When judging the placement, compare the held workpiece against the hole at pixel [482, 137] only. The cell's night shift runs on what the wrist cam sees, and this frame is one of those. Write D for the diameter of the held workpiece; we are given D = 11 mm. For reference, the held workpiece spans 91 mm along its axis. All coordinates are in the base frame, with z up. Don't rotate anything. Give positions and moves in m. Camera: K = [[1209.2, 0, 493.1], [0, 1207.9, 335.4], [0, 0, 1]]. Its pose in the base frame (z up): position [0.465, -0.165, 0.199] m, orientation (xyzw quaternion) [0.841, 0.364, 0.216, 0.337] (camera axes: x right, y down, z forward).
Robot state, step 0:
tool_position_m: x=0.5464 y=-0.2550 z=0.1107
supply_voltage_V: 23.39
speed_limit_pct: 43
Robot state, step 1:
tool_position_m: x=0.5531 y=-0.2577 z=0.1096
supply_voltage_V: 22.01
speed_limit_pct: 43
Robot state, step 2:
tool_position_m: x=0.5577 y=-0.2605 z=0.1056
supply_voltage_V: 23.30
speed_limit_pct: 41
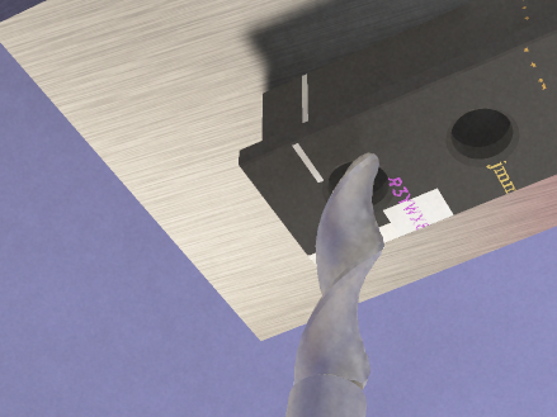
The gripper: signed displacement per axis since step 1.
x=0.0046 y=-0.0028 z=-0.0040
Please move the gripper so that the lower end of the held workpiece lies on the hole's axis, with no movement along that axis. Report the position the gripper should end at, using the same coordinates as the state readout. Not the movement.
x=0.5748 y=-0.2456 z=0.1056
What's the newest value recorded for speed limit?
41%
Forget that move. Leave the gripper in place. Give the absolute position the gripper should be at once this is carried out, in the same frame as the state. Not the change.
x=0.5577 y=-0.2605 z=0.1056
